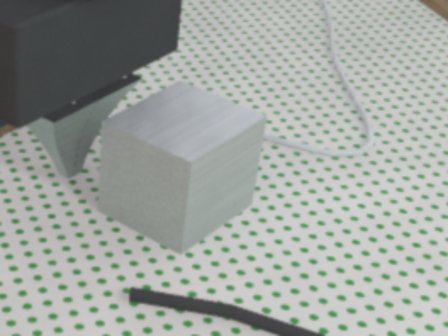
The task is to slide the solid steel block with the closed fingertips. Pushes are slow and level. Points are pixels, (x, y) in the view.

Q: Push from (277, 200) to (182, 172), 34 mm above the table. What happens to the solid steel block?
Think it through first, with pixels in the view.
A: In the view, it goes mostly left.
The center of mass is at (180, 164). Projected to the push's height, it's at (182, 144).
The push's line passes below the center of mass.
Pushing left, below the center of mass, turns it clockwise.
Answer: It slides, and turns clockwise by about 15° (seen from above).
